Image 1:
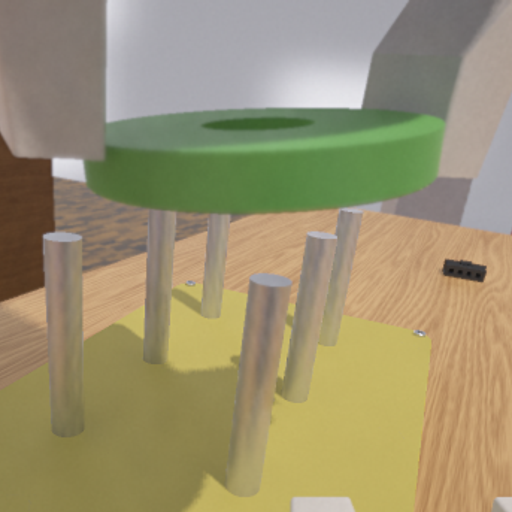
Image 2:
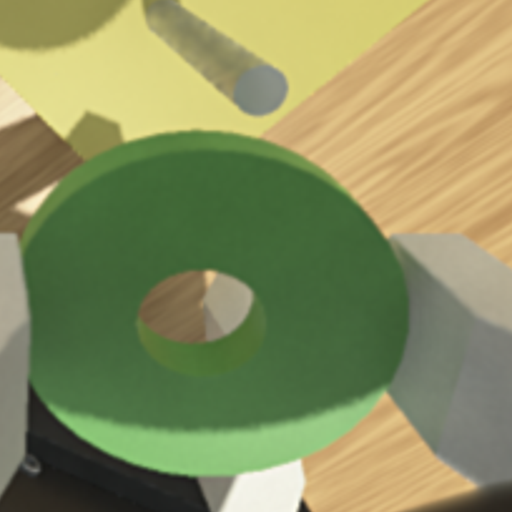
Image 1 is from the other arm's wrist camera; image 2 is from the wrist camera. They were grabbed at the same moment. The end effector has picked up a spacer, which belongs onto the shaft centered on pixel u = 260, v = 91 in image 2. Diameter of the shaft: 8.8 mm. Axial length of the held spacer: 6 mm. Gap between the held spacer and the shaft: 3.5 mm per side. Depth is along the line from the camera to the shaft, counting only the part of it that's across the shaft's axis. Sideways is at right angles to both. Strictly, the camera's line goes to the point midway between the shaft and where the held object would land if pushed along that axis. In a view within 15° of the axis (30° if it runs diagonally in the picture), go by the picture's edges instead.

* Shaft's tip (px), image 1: (270, 279)
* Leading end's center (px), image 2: (191, 294)
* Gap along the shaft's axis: 24 mm

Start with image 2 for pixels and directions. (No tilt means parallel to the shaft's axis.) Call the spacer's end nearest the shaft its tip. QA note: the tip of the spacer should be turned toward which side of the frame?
Left

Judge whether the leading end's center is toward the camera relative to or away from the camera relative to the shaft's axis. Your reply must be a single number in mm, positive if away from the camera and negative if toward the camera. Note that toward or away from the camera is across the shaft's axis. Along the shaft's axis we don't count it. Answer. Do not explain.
4
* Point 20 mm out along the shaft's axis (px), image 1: (284, 179)
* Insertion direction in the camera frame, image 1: [-0.09, 0.90, 0.42]
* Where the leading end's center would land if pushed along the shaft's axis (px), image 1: (239, 324)
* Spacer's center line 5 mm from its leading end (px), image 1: (257, 133)
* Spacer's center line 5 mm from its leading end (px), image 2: (198, 318)

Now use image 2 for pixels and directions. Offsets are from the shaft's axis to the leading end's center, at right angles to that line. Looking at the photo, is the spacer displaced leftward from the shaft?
Yes
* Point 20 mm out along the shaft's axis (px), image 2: (325, 140)
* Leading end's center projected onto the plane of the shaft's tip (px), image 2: (144, 207)
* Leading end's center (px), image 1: (257, 171)

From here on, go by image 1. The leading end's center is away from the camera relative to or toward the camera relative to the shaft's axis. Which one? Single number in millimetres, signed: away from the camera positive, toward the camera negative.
-27

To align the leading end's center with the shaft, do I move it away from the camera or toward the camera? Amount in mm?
27 mm away
